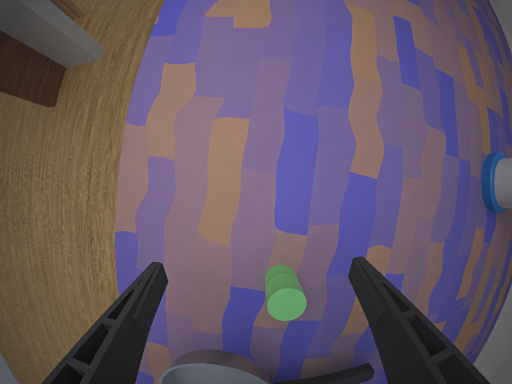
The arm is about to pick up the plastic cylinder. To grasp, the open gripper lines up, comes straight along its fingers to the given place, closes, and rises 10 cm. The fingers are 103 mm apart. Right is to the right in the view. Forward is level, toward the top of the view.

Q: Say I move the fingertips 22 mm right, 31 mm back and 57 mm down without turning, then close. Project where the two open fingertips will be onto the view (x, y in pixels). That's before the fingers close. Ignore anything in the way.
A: (221, 281) and (343, 274)

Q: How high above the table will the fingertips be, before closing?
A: 29 mm

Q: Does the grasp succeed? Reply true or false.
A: true

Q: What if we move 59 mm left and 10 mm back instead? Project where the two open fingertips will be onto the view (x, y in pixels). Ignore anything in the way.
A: (91, 274) and (244, 288)
